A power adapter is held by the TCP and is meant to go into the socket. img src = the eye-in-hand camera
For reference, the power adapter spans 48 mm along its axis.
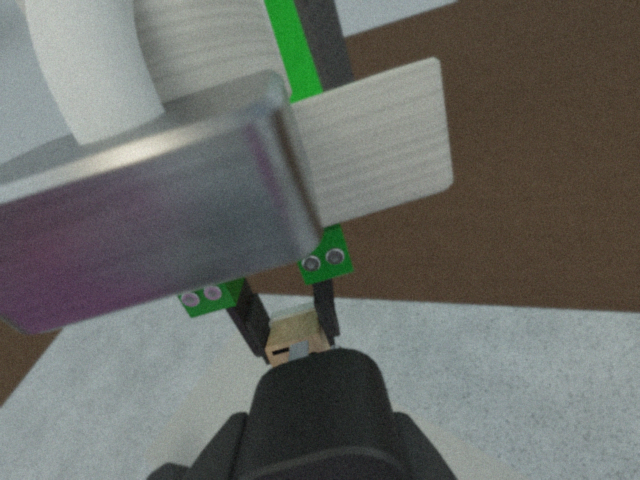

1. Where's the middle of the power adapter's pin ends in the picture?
(320, 354)

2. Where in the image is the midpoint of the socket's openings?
(299, 361)

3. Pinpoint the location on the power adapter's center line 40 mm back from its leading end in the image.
(319, 468)

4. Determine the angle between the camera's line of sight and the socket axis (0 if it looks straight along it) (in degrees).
38°

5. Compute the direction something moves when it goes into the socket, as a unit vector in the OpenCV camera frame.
[0.00, -0.28, 0.96]

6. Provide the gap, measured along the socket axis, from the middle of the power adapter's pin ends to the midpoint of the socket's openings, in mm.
7.2 mm

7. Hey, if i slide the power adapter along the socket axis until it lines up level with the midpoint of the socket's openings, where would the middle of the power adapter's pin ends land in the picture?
(320, 342)

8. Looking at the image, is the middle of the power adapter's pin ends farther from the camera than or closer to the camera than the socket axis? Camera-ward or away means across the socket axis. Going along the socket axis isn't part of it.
closer

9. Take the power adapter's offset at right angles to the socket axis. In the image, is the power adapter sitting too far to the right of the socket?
Yes

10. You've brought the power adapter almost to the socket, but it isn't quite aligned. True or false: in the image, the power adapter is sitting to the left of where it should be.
False

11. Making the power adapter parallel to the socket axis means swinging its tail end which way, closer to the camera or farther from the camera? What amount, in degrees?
0°
